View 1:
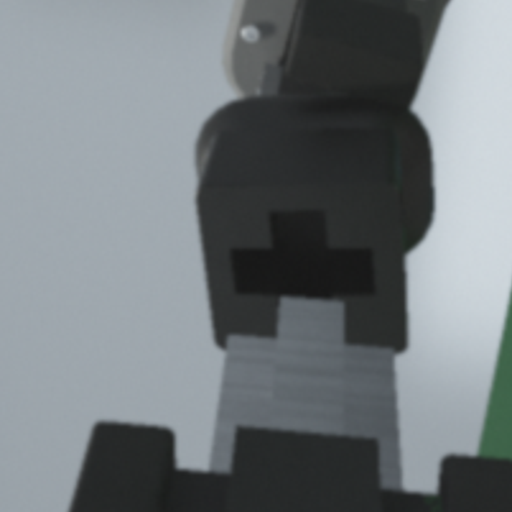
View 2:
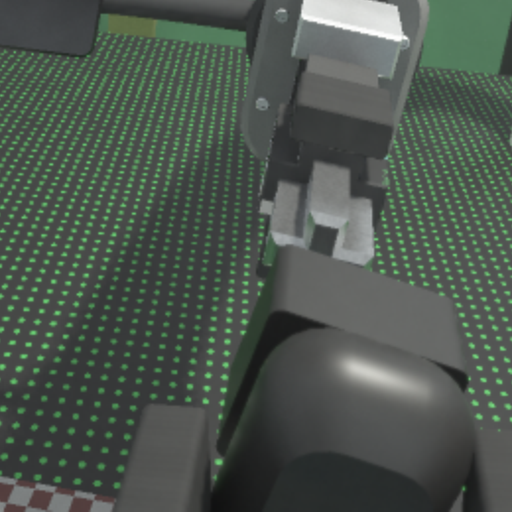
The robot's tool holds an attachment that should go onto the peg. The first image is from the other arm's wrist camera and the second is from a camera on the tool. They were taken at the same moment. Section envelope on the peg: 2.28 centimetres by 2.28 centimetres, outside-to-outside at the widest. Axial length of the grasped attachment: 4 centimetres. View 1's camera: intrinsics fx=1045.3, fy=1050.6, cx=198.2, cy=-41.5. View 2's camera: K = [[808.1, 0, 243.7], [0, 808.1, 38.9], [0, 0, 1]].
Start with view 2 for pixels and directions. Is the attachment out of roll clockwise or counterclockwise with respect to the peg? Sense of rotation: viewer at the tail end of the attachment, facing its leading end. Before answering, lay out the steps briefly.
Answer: Across its leading end, its midline runs from (253, 310) to (423, 368)
Matched to the peg, that would run from (250, 318) to (427, 361)
So it's rolled about 7° clockwise
So: Clockwise

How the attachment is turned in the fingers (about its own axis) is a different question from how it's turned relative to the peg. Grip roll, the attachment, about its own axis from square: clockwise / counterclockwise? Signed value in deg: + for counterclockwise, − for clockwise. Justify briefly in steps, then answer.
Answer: Across its leading end, its midline runs from (253, 310) to (423, 368)
Square in the fingers, that would run from (248, 334) to (430, 345)
So it's rolled about 19° clockwise
So: -19

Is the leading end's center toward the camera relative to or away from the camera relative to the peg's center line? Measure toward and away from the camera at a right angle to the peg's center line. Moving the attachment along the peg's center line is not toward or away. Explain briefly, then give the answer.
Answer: View 2: leading end at (338, 339), peg at (317, 264)
View 1: leading end at (302, 272), peg at (309, 357)
Let g be the gap along the axis, d the offset away from view 2's camera, and s the offset to the right in view 2
s ≈ 4.8 mm
In view 2 it looks 12.9 mm out along the axis: 0.55 g + 0.84 d - 0.02 s = 12.9
In view 1 it looks 13.1 mm out along the axis: 0.66 g - 0.14 d - 0.74 s = 13.1
Solving: g = 25.0 mm, d = -0.9 mm
So: Toward

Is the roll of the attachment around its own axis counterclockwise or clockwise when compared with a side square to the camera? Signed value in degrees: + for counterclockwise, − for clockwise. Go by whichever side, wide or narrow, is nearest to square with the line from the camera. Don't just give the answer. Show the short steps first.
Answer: Across its leading end, its midline runs from (253, 310) to (423, 368)
Square to the camera, that would run from (248, 334) to (430, 345)
So it's rolled about 19° clockwise
So: -19

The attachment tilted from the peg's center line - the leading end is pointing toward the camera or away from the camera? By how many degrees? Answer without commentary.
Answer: Toward, 2 deg

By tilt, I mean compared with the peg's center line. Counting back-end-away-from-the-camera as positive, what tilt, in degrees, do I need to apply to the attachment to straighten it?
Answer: -2 degrees

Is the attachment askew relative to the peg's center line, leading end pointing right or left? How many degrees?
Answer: 0 deg

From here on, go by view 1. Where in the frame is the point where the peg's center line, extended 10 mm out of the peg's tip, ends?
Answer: (311, 310)

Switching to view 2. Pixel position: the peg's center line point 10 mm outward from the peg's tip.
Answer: (315, 292)

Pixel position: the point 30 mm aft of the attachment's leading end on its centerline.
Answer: (336, 478)

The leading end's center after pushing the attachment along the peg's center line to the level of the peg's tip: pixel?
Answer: (340, 262)

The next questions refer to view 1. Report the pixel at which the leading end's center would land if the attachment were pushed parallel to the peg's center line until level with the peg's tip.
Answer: (296, 382)

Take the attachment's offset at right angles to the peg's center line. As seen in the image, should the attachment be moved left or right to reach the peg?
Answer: Right

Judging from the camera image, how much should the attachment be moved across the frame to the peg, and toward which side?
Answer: 1.7 mm toward the right

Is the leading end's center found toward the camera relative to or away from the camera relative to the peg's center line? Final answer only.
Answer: Away
